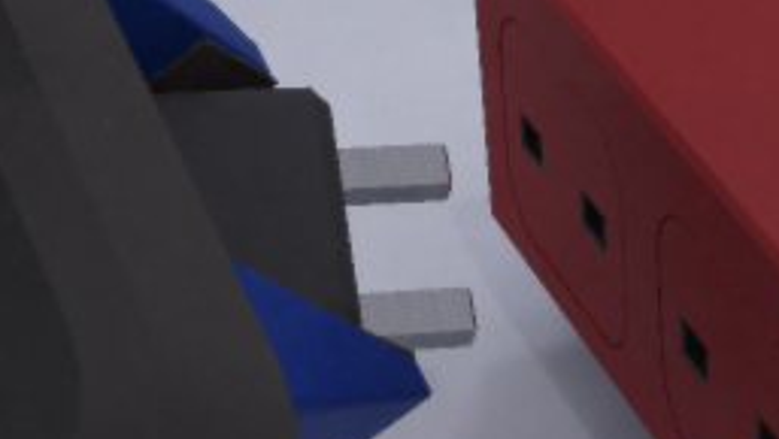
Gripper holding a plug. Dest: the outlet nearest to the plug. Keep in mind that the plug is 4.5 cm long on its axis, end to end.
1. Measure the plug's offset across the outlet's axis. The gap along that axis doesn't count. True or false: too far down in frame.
True
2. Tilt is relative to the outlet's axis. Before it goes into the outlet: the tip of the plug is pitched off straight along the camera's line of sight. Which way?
Toward the lens
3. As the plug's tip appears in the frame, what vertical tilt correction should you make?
Tip tilted up
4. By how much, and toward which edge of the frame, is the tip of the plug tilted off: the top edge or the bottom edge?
11.0° toward the bottom edge
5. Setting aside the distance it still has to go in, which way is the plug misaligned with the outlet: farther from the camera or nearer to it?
Nearer
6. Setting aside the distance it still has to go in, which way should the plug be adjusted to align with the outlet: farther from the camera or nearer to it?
Farther
